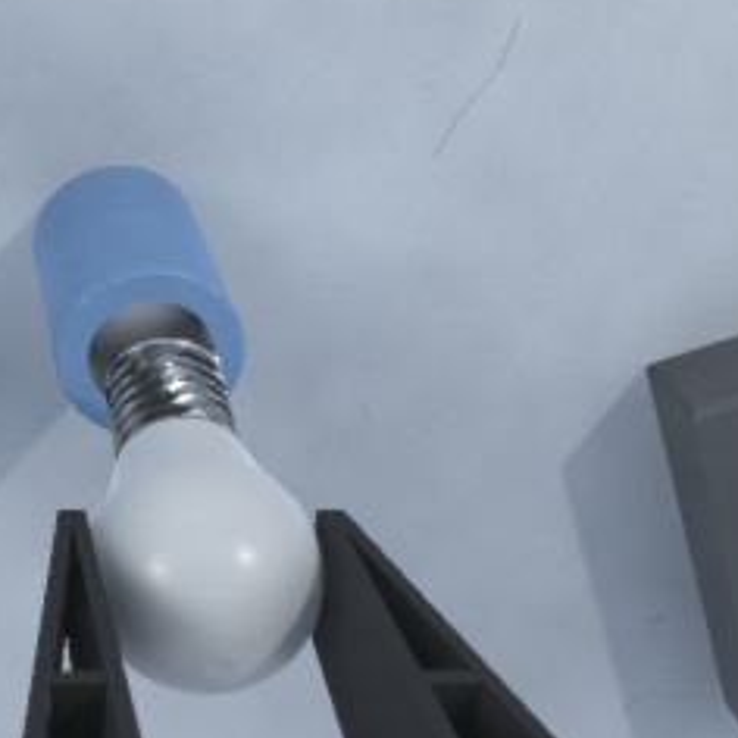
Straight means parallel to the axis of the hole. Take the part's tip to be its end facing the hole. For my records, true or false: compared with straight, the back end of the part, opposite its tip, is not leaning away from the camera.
False

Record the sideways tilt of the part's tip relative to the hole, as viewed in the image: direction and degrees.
Right, 4°

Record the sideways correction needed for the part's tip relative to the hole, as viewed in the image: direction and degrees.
Left, 4°

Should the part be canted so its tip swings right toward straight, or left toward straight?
Left

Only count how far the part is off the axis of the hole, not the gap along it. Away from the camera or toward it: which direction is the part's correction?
Away from the camera.
